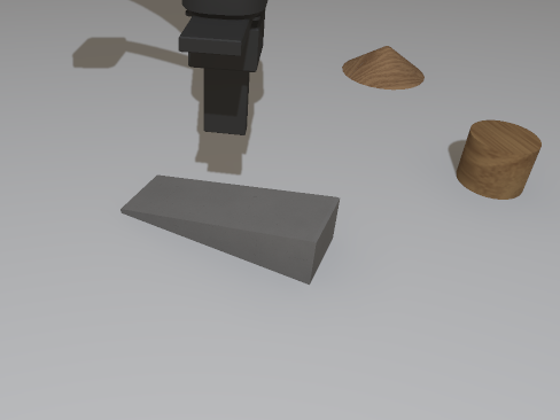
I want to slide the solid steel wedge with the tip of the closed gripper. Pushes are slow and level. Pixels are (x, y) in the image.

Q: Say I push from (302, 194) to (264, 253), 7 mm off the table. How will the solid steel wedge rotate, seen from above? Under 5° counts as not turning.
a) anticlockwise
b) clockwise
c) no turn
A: b
